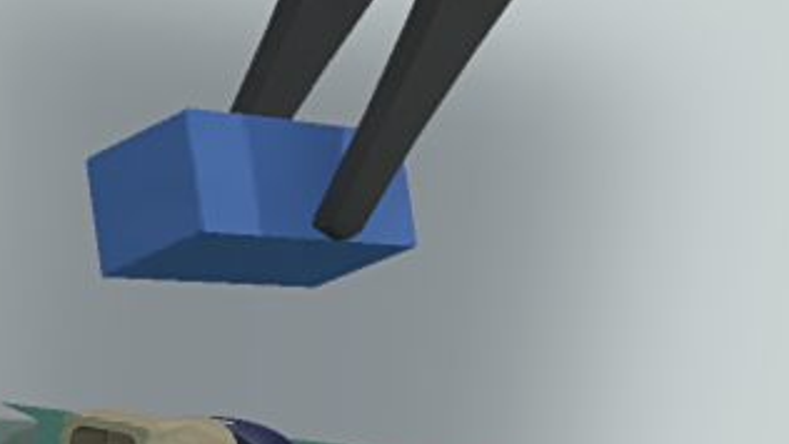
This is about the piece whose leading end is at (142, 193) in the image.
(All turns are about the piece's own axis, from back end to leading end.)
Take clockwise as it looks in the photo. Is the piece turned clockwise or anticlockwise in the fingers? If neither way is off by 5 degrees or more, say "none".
Anticlockwise
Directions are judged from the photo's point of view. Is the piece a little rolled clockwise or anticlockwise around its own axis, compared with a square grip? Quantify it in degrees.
Anticlockwise, 16 degrees
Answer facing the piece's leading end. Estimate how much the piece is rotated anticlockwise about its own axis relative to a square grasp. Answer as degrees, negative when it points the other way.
16
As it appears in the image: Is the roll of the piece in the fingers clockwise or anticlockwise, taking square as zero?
Anticlockwise
